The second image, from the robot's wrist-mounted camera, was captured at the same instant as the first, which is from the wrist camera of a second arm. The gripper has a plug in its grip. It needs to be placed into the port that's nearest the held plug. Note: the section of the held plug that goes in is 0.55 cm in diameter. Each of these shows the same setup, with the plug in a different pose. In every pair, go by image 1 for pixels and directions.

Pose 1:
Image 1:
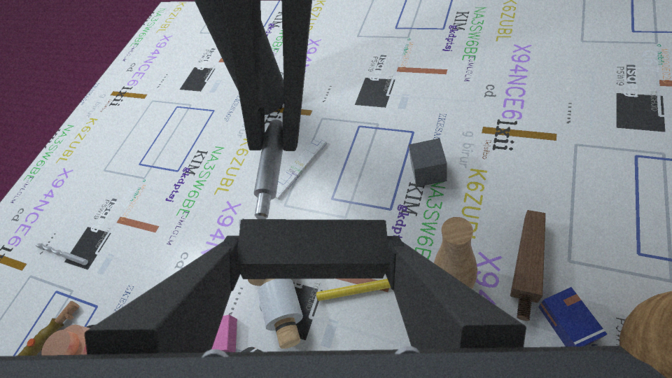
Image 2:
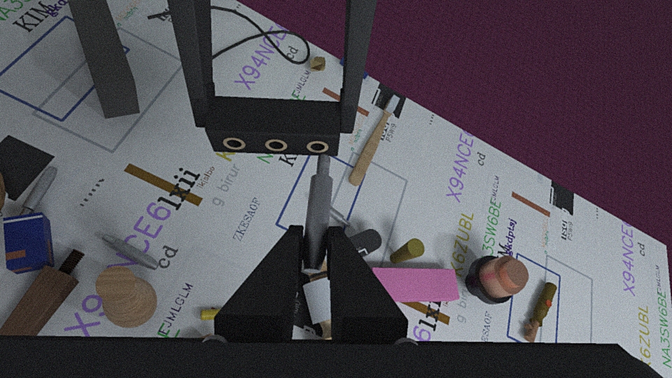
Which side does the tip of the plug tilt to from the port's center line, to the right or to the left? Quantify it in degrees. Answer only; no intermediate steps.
4 deg left
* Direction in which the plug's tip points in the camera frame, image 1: [-0.05, 0.85, -0.52]

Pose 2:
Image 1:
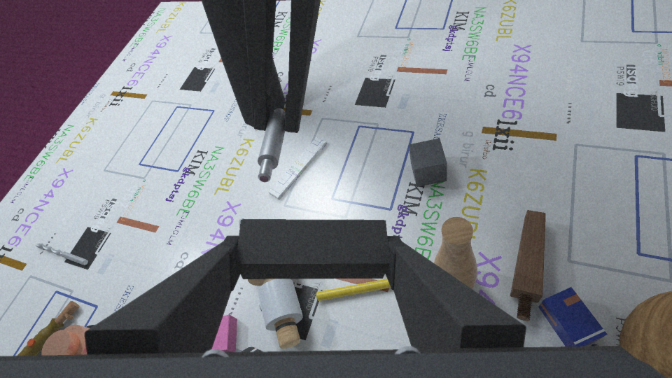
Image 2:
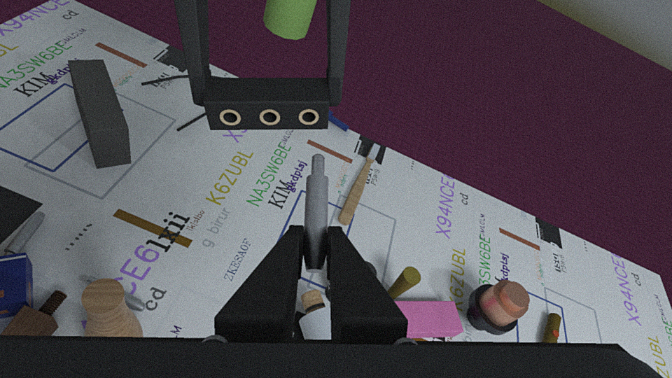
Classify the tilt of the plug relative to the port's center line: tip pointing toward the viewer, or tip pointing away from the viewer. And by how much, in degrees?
13 deg toward
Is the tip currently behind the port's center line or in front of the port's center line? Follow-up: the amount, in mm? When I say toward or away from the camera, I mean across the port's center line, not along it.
2 mm behind
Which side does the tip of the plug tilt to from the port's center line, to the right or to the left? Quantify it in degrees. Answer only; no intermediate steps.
6 deg left
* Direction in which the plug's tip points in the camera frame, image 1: [-0.03, 0.71, -0.70]
